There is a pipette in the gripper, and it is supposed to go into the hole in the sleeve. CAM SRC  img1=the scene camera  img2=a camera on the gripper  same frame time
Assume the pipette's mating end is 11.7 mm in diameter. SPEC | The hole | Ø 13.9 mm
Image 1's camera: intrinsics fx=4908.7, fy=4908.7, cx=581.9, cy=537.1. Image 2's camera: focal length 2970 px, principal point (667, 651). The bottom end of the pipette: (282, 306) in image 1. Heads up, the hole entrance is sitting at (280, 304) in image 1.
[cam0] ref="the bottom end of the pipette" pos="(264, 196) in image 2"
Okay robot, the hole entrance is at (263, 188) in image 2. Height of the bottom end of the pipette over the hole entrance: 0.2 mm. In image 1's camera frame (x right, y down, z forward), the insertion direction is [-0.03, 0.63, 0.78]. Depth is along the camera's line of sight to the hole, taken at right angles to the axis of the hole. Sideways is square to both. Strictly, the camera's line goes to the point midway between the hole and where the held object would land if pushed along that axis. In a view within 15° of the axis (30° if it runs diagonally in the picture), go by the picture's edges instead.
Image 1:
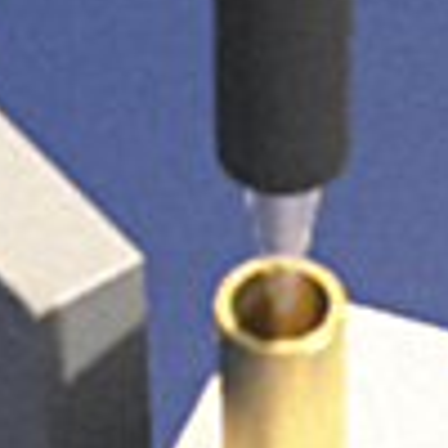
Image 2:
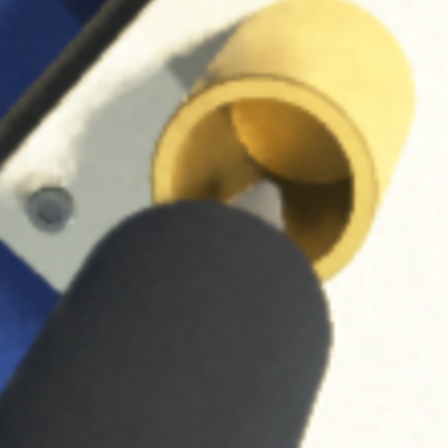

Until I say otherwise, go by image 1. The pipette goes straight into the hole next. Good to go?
Yes. It's lined up and straight, so push it straight in.
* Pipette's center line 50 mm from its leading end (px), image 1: (282, 47)
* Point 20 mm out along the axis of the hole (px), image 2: (224, 256)
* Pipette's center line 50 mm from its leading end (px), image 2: (156, 422)
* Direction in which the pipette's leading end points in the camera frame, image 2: [0.01, -0.41, 0.91]
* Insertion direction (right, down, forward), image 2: [0.01, -0.38, 0.93]
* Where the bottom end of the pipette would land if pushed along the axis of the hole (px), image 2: (264, 195)
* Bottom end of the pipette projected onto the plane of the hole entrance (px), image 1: (282, 307)
